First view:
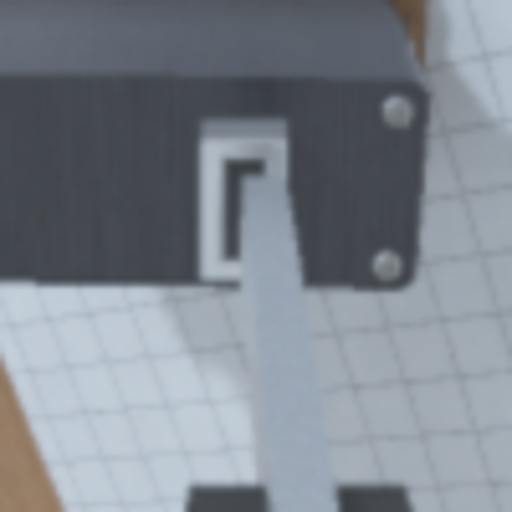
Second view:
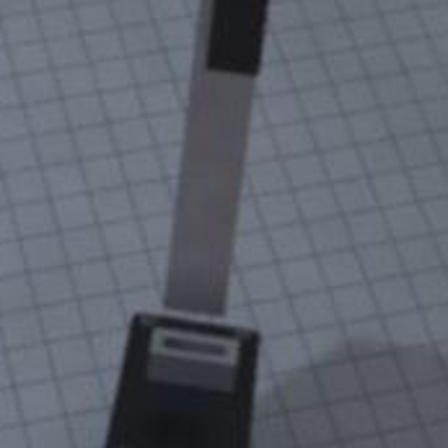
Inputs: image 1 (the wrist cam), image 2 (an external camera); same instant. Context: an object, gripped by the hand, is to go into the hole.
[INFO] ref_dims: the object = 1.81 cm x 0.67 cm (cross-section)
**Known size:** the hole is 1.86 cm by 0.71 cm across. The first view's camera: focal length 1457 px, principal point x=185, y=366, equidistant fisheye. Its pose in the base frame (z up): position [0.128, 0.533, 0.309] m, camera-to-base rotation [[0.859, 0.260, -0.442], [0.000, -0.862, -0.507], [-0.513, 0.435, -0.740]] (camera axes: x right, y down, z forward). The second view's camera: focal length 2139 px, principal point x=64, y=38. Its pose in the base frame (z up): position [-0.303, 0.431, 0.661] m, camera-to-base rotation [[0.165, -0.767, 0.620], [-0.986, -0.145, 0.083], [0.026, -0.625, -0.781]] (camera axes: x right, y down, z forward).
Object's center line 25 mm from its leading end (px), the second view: x=203, y=232
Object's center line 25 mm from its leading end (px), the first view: x=270, y=300
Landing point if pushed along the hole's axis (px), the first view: x=261, y=202
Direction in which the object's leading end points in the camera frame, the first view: [0.00, -0.49, 0.87]
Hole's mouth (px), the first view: x=243, y=212
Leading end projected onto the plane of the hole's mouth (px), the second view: x=189, y=338
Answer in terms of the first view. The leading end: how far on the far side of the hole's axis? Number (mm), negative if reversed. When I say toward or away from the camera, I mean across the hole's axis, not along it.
-1.8
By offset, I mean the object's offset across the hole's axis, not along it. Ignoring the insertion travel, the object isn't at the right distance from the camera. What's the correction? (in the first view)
Move it farther from the camera.
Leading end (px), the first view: x=262, y=229
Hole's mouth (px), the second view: x=195, y=344
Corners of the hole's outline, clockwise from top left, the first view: x=222, y=160, x=266, y=161, x=263, y=263, x=221, y=262
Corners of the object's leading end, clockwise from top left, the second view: x=164, y=299, x=225, y=307, x=224, y=318, x=162, y=309
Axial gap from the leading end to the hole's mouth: 10.4 mm
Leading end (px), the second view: x=194, y=308
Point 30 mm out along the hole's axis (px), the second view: x=208, y=255
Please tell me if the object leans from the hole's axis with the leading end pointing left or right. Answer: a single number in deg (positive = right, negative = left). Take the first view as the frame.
-2
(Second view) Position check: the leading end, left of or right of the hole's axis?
Left
